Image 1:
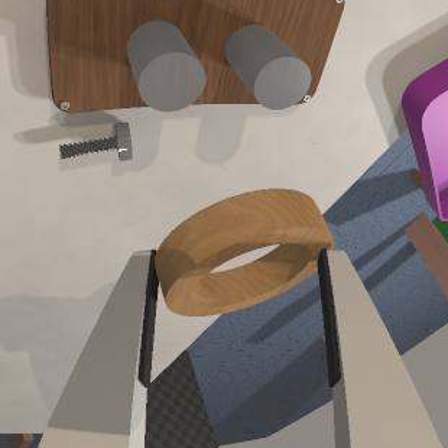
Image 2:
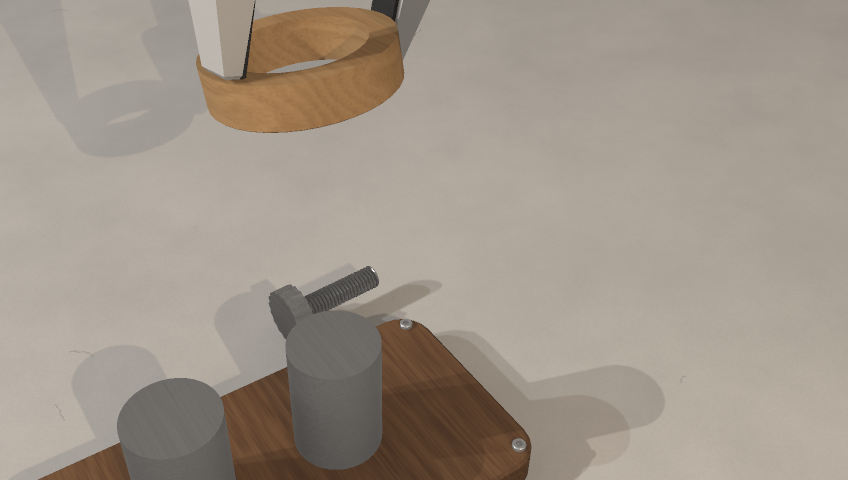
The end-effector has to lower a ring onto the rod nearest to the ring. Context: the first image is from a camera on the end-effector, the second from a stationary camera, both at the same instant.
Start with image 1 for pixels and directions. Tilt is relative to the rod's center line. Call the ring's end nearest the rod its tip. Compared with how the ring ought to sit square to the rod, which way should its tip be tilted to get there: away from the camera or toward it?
Away from the camera

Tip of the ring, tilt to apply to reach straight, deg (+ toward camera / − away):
-10°

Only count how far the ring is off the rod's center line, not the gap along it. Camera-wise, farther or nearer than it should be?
Farther
